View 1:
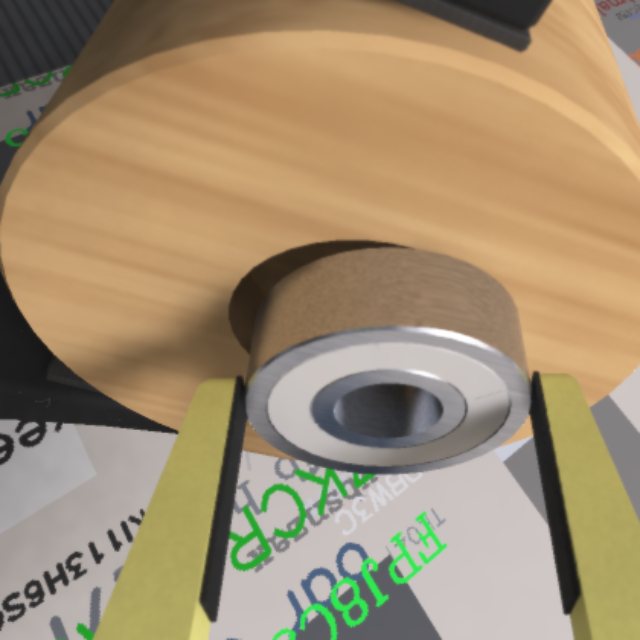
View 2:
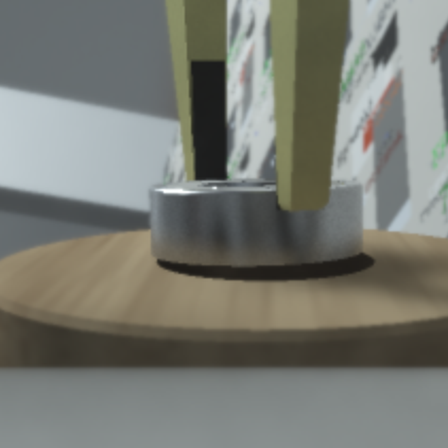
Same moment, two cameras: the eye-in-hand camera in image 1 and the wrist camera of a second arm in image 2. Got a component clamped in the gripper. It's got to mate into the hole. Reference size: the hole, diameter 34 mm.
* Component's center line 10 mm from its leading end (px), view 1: (388, 407)
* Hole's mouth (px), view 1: (361, 326)
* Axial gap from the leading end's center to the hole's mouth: 0.9 mm
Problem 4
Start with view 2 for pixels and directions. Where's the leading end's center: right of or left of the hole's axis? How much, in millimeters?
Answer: Left, 1.4 mm
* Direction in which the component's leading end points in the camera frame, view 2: [0.02, 0.99, 0.17]
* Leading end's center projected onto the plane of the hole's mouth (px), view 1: (388, 327)
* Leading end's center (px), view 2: (257, 250)
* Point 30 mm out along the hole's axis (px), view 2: (265, 62)
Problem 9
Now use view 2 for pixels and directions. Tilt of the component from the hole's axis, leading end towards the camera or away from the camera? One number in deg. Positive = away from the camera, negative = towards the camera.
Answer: -2.3
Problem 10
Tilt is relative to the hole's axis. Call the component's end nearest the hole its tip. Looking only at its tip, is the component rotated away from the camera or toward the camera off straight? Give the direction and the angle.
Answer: Toward the camera, 2.3°
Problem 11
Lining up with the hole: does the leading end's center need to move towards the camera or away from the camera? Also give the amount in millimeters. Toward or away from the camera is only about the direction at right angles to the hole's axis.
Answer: Towards, 3.2 mm
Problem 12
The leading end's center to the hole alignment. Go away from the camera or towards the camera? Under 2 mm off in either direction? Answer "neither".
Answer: Towards
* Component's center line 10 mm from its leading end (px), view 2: (255, 187)
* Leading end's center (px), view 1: (387, 333)
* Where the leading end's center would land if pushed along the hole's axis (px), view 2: (257, 256)
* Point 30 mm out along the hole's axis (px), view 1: (341, 592)
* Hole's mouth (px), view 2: (265, 259)
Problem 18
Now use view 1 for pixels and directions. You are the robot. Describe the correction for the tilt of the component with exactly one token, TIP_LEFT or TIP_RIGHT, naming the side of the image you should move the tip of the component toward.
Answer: TIP_RIGHT
